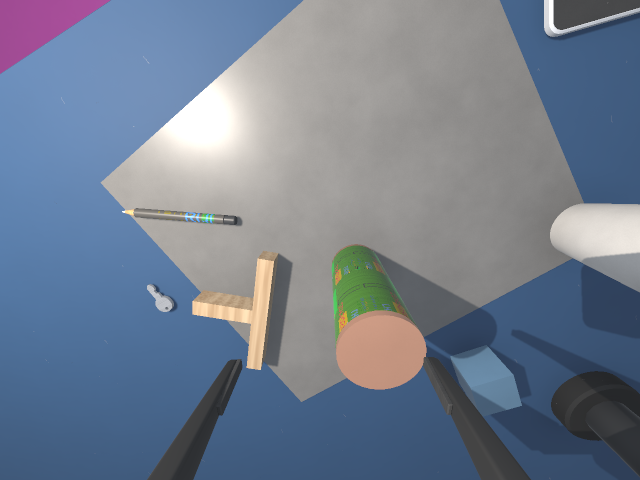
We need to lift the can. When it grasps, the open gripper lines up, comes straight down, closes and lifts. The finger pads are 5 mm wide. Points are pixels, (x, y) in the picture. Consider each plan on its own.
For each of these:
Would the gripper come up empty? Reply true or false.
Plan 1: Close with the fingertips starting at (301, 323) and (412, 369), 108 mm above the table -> true
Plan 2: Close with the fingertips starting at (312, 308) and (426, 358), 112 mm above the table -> false
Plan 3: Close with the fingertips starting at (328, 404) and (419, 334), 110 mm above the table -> true
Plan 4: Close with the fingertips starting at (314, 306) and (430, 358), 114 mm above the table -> false
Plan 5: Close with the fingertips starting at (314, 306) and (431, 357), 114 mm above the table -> false
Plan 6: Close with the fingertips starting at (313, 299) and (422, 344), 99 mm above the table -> false
